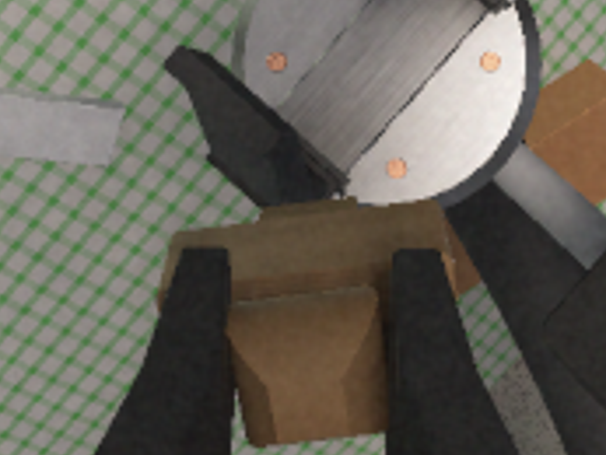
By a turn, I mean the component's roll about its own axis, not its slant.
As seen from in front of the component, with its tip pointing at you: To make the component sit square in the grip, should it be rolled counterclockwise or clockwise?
counterclockwise
